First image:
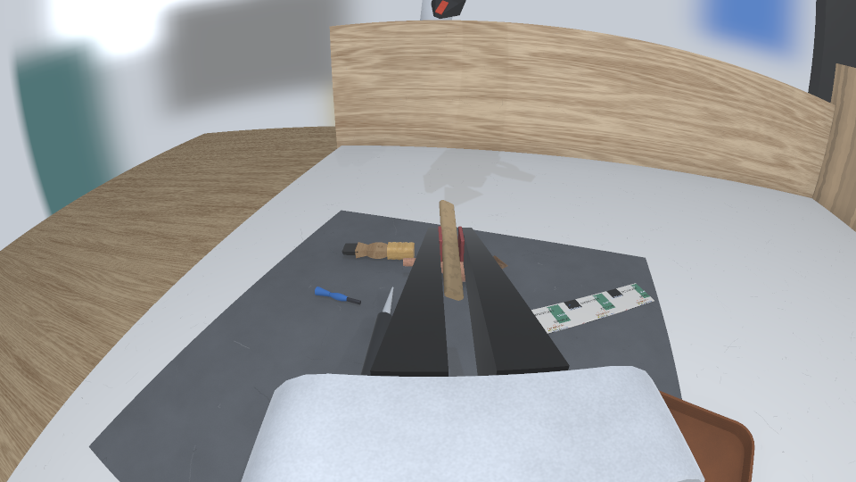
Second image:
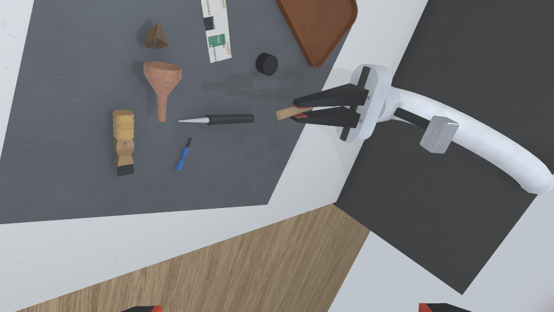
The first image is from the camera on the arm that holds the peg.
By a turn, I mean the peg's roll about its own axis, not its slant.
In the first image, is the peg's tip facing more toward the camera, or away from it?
away
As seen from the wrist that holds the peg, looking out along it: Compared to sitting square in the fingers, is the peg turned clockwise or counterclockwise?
clockwise
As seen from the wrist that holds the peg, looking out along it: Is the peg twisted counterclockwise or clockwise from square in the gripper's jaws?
clockwise
